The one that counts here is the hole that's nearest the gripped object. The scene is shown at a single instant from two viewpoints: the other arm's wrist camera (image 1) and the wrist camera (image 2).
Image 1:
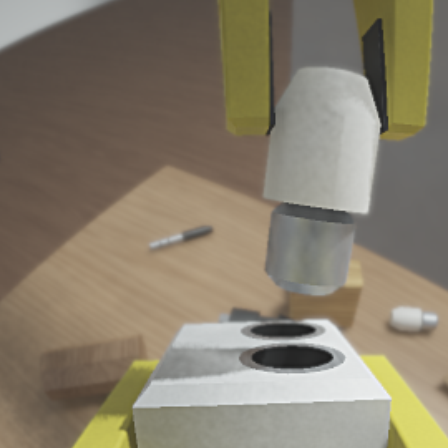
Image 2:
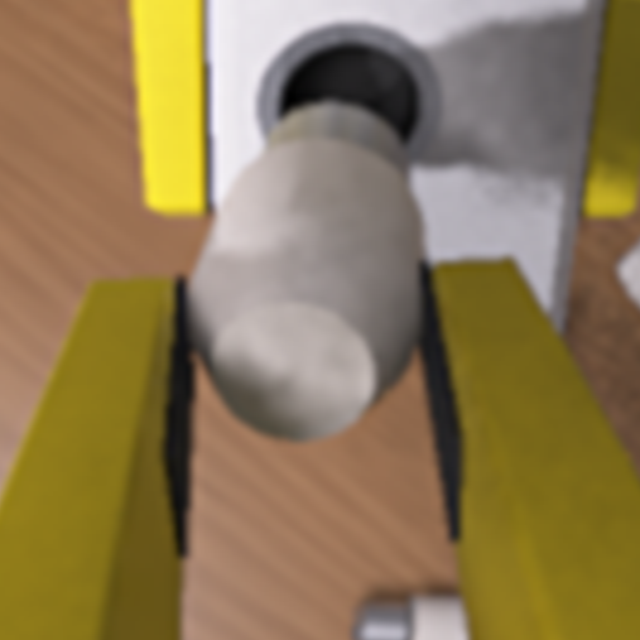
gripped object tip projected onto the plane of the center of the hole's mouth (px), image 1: (303, 356)
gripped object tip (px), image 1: (303, 287)
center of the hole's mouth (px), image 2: (349, 107)
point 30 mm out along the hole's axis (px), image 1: (289, 179)
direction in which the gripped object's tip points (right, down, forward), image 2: [0.09, -0.49, 0.87]
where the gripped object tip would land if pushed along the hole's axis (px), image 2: (328, 108)
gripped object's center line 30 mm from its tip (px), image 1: (328, 107)
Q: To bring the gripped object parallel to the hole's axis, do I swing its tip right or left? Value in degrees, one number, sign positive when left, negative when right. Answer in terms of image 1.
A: -8
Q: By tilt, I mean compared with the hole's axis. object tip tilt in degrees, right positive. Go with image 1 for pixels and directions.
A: -8
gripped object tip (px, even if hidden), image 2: (335, 168)
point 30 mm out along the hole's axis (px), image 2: (372, 279)
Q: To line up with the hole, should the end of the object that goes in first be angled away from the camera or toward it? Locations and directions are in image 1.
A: toward
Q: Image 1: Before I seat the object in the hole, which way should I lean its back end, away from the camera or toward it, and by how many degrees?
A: Away from the camera, by 5 degrees.
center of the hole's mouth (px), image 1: (292, 356)
